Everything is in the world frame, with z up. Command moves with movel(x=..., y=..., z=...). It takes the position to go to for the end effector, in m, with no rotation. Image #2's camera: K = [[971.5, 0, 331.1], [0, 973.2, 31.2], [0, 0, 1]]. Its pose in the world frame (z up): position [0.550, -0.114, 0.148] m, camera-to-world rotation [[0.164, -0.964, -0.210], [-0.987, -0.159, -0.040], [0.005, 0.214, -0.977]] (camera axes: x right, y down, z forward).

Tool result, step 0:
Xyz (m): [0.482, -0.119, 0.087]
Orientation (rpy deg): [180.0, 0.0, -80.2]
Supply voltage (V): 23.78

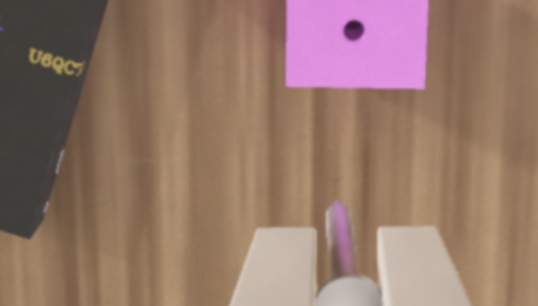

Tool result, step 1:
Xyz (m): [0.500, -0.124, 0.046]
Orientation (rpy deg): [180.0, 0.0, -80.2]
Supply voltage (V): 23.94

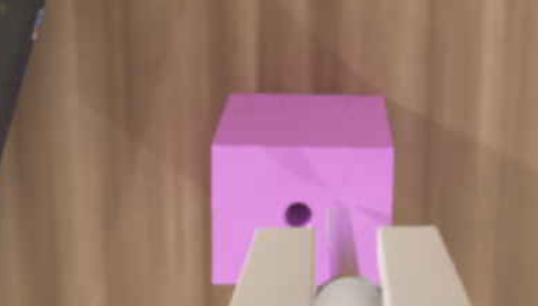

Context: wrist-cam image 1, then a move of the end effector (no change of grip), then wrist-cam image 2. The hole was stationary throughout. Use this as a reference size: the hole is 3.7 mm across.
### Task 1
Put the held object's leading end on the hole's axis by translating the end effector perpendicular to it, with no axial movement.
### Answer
movel(x=0.496, y=-0.119, z=0.046)
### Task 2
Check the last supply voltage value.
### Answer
23.94 V
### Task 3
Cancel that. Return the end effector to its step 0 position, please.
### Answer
movel(x=0.482, y=-0.119, z=0.087)
